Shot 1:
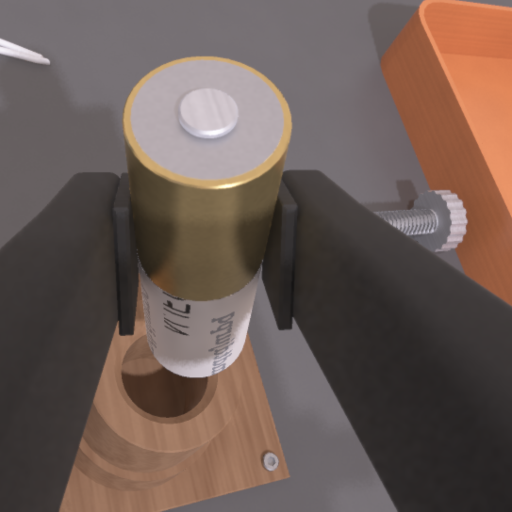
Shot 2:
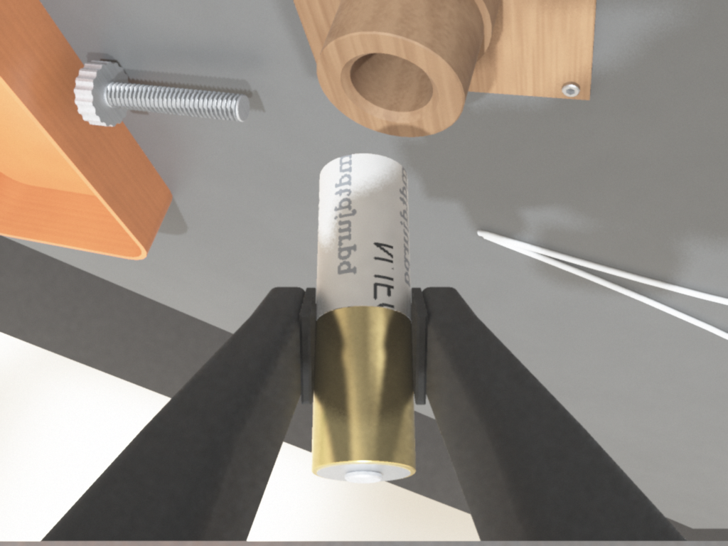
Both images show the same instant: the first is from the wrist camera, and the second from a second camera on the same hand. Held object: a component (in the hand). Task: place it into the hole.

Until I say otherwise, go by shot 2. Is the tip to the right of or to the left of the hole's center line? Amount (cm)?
Right, 0.1 cm
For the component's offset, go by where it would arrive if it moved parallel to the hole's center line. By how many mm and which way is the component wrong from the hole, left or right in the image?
1 mm right
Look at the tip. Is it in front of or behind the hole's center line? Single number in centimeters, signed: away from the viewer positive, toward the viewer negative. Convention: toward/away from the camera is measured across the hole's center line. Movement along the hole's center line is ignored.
0.0
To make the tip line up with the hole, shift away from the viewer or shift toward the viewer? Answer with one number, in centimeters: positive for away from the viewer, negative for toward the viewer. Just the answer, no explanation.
0.0
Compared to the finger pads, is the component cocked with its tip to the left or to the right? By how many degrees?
0.0°
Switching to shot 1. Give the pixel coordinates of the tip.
[196, 330]
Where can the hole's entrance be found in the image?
[167, 370]
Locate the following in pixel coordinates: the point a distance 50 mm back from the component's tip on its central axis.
[203, 203]
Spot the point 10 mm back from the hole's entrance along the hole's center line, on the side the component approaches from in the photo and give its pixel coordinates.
[178, 356]
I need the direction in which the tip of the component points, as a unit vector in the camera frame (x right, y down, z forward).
[-0.08, 0.50, 0.86]
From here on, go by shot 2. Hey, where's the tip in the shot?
[363, 177]
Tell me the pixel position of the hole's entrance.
[389, 89]
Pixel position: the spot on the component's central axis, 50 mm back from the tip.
[363, 377]
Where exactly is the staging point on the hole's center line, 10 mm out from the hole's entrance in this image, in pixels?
[378, 120]
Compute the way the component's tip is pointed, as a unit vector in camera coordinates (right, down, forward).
[0.00, -0.90, 0.43]
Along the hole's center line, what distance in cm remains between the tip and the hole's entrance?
2.7 cm
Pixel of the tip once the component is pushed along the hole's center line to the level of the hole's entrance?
[392, 90]
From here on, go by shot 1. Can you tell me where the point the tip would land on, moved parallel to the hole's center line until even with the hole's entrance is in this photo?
[163, 371]
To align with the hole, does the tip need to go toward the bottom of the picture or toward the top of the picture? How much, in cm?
0.0 cm
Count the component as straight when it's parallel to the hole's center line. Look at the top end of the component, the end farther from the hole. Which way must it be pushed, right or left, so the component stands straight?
Right
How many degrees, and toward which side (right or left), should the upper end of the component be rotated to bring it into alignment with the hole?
15.8° to the right
